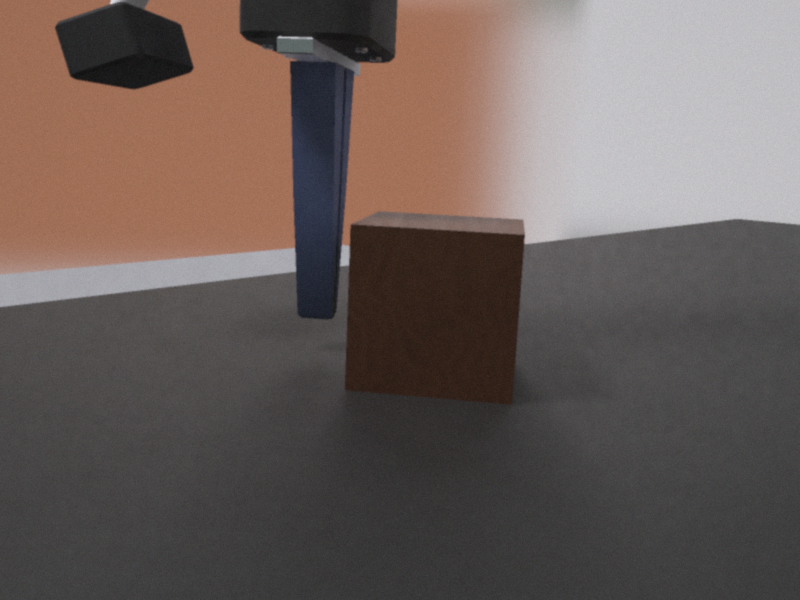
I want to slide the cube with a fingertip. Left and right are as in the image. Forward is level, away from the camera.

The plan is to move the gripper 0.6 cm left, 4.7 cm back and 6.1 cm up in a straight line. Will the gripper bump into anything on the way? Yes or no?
No
